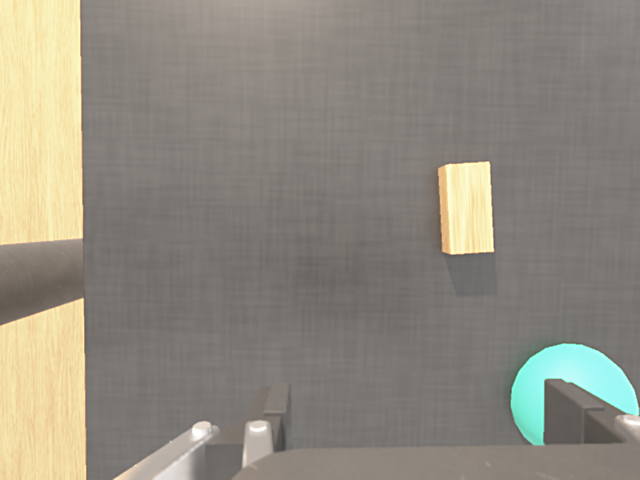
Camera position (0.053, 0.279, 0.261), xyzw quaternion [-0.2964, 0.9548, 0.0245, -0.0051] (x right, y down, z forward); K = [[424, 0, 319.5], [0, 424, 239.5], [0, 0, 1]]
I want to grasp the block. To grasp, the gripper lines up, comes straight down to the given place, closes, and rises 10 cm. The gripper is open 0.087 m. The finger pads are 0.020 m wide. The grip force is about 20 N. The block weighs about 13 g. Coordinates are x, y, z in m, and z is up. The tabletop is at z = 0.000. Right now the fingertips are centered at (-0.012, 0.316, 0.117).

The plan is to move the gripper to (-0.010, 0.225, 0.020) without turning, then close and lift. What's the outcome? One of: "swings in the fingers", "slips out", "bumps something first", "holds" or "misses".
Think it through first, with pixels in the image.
Open fingertips: (390, 205) and (544, 202)
Their height above the table: 0.020 m
Way in: clear.
Between the pads: nothing. They close 0.003 m short of it.
Answer: misses

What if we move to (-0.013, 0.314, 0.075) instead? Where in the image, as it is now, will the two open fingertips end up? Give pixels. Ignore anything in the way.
(301, 369) and (496, 366)

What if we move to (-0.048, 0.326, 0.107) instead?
(355, 477) and (588, 474)

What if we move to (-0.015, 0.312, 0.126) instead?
(303, 422) and (570, 417)

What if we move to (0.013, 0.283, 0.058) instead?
(295, 273) and (475, 270)
